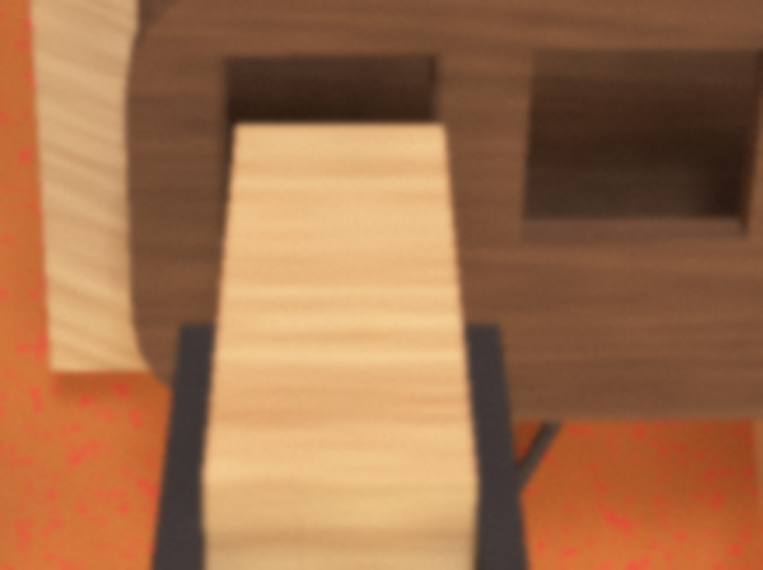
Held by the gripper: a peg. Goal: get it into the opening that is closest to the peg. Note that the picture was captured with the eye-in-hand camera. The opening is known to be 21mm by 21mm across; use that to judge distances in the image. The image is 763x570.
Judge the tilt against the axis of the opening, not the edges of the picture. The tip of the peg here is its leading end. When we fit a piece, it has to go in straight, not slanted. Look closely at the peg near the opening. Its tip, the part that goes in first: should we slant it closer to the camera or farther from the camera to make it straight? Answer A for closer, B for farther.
A

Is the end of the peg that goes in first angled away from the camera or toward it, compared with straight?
away

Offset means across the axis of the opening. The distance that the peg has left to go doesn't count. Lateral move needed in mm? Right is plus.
-0.9 mm

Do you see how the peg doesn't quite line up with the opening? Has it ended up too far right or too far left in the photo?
It's ended up too far right.

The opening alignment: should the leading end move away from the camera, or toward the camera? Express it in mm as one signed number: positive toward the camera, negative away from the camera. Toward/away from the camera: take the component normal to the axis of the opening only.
2.3

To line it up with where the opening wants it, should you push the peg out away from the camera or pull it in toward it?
Pull in

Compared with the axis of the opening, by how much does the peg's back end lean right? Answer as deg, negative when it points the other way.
-2

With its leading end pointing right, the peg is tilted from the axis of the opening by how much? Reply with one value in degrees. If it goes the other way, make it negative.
2
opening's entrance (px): (328, 149)
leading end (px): (340, 212)
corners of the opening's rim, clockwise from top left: (224, 62), (434, 61), (427, 231), (226, 232)
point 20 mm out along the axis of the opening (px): (333, 280)
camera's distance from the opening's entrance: 19.6 cm
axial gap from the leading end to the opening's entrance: 7.2 mm
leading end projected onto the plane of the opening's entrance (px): (338, 167)
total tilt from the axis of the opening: 3 degrees
